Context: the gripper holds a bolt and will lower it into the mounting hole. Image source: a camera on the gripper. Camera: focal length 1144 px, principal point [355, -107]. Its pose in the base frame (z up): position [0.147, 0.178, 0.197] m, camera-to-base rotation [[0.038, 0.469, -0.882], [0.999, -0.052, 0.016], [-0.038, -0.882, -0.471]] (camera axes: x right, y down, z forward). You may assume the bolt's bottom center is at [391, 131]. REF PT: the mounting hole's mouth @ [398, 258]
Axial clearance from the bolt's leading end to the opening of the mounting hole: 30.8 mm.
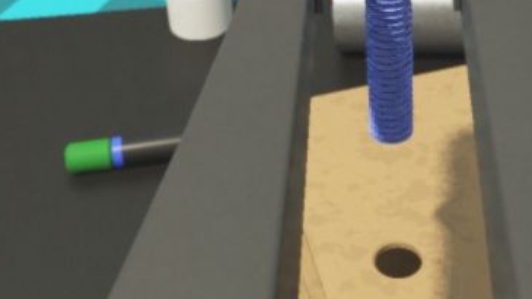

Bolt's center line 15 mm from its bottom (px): [389, 62]
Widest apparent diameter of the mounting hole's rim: 48 px
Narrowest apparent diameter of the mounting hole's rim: 36 px
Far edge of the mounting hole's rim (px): [397, 240]
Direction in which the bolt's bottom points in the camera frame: [0.03, 0.88, 0.47]
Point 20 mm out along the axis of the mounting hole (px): [396, 177]
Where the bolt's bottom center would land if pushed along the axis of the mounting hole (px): [395, 258]
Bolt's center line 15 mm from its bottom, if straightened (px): [389, 62]
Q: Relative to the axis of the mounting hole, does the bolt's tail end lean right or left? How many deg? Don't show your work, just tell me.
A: 0°
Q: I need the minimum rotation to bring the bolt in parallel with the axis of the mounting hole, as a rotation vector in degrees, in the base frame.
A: [0, 0, 0]
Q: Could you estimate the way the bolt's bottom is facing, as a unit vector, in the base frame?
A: [0.00, 0.00, -1.00]
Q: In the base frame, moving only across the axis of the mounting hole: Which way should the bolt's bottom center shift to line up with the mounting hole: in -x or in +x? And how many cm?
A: 0.00 cm
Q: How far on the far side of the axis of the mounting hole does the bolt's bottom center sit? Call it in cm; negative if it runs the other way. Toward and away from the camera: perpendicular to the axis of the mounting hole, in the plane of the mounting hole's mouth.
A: 0.00
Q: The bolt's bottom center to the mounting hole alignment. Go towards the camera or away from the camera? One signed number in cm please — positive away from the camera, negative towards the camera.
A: 0.00
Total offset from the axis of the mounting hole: 0.06 cm
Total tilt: 0°
